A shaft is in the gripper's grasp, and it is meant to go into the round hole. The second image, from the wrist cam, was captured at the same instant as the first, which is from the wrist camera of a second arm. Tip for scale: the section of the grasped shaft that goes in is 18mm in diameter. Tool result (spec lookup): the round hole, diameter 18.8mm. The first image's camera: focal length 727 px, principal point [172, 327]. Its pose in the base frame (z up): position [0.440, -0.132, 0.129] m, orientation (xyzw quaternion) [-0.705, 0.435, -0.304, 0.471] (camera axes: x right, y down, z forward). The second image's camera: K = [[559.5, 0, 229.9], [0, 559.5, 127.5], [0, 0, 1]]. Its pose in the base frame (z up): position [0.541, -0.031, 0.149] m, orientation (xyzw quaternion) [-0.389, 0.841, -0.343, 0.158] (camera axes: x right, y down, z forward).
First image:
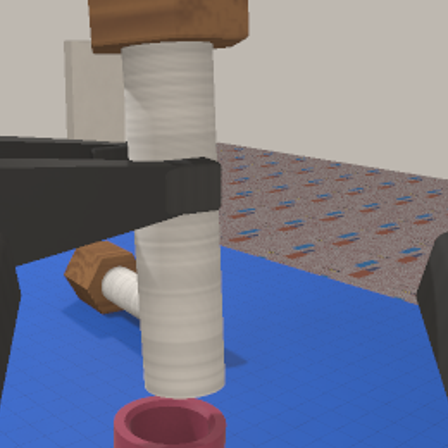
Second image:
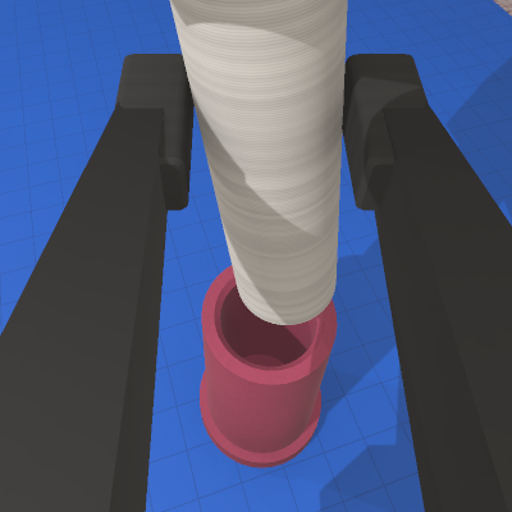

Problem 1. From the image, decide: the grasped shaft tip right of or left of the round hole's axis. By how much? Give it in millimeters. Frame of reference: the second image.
2.2 mm right
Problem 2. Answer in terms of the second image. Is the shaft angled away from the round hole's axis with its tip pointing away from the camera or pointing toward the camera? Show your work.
Tip at [285, 276]
50 mm back along its center line: [265, 71]
If it were straight, that would be at [316, 61]
The difference has a component of 13.1 px toward the camera
At about 5.42 px/mm, that's 13.1 / 5.42 = 2.4 mm
Its back end leans asin(2.4 / 50) = 3° that way, so its tip points away from the camera
So: away
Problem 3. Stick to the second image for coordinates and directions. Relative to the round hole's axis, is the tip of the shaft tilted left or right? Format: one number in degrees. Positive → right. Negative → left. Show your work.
Tip at [285, 276]
50 mm back along its center line: [265, 71]
If it were straight, that would be at [316, 61]
The difference has a component of 48.4 px left
At about 8.54 px/mm, that's 48.4 / 8.54 = 5.7 mm
Its back end leans asin(5.7 / 50) = 7° that way, so its tip points right
So: 7
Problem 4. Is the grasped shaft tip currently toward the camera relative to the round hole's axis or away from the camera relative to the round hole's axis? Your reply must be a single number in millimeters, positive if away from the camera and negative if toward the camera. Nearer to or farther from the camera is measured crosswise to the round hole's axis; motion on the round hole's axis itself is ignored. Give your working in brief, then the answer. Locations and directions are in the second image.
The second image: tip at [285, 276], round hole at [268, 314]
The first image: tip at [184, 383], round hole at [170, 420]
Let g be the gap along the axis, d the offset away from the second image's camera, and s the offset to the right in the second image
s ≈ 2.2 mm
In the second image it looks 6.9 mm out along the axis: 0.44 g + 0.9 d - 0.02 s = 6.9
In the first image it looks 8.3 mm out along the axis: 0.87 g + 0.12 d - 0.47 s = 8.3
Solving: g = 10.4 mm, d = 2.6 mm
So: 2.6
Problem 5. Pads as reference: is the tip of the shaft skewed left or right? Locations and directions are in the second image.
right
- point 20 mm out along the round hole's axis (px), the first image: [171, 341]
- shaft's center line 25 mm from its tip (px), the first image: [179, 274]
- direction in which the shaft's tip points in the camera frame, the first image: [0.05, 0.96, 0.28]
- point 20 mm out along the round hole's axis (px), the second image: [275, 259]
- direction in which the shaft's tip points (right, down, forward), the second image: [0.12, 0.67, 0.73]
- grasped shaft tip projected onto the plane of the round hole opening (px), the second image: [282, 303]
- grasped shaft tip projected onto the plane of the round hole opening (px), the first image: [183, 424]
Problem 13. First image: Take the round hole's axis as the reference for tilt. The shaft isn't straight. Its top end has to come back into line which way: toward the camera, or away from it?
toward
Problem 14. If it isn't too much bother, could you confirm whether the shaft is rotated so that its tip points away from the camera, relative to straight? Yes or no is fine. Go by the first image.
No
